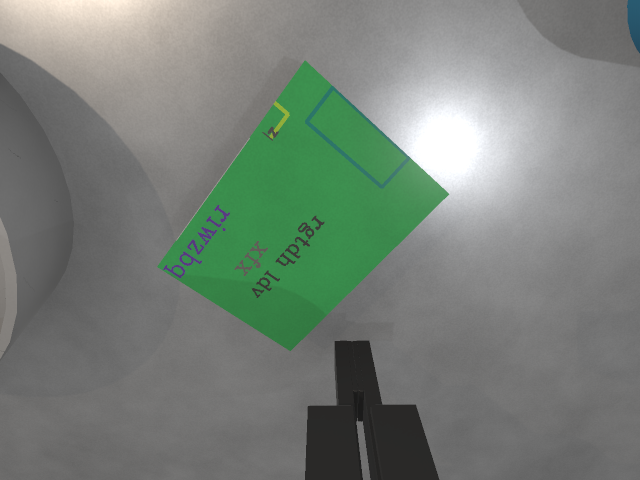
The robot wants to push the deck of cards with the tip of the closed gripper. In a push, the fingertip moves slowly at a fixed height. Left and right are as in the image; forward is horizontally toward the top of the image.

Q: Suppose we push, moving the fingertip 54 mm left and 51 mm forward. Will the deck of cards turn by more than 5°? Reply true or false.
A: true

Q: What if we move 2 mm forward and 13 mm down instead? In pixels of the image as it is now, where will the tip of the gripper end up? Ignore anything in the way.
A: [349, 333]

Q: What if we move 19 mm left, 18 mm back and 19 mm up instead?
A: [311, 417]

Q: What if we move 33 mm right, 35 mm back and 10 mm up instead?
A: [418, 426]

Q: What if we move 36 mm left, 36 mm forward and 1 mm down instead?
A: [270, 286]

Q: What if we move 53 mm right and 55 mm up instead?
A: [535, 479]
